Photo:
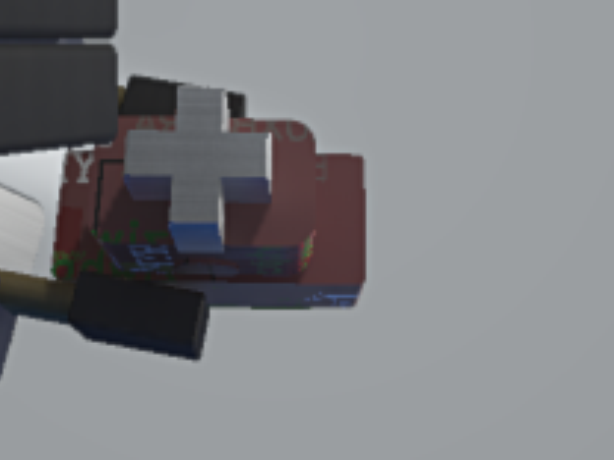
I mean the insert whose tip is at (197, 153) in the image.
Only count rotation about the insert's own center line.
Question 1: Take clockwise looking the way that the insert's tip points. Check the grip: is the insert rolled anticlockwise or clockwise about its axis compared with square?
Clockwise
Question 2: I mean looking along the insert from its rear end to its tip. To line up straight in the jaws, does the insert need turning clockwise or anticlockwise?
Anticlockwise
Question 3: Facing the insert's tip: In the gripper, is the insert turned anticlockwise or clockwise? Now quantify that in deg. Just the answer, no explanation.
Anticlockwise, 9°
